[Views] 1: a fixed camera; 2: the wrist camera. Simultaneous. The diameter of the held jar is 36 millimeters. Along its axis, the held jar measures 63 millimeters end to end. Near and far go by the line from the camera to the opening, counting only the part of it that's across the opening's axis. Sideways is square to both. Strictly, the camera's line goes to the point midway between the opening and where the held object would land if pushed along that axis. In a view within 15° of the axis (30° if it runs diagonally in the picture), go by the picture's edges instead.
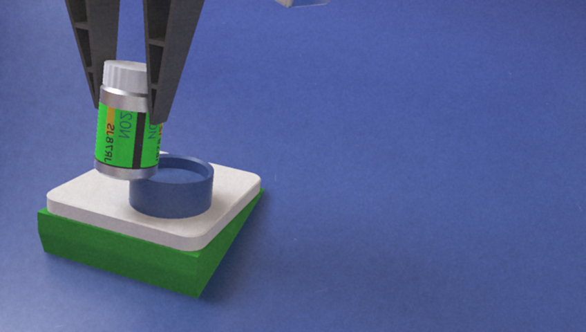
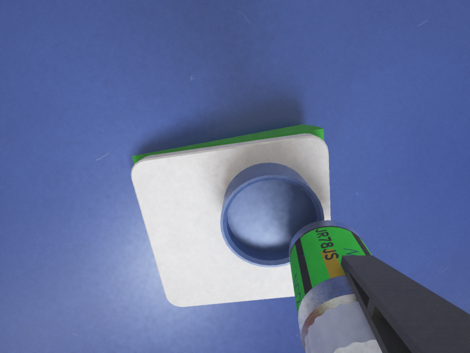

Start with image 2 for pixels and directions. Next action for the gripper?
Tilt the held jar's tail end 5° right and 3° away from the camera, pivoting on its leading end. Move the held jar 20 mm left and 23 mm towards the camera. Then push it straight in.
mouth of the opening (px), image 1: (172, 167)
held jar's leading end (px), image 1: (125, 171)
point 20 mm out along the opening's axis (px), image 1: (174, 137)
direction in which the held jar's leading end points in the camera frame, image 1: [-0.18, 0.95, 0.27]
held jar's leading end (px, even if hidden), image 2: (324, 250)
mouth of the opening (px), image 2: (271, 224)
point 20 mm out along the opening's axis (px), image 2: (277, 247)
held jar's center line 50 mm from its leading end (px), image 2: (360, 343)
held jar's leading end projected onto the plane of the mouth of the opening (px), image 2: (323, 248)
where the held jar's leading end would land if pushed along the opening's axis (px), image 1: (125, 174)

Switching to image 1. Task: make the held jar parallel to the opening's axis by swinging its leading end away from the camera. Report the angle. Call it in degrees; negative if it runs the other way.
+4

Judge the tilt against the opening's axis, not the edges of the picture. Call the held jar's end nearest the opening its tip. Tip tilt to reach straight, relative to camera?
4° away from the camera.

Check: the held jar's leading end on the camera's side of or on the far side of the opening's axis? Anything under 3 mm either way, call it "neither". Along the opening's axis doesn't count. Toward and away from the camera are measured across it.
camera's side

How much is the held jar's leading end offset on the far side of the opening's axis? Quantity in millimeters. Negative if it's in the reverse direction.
-13
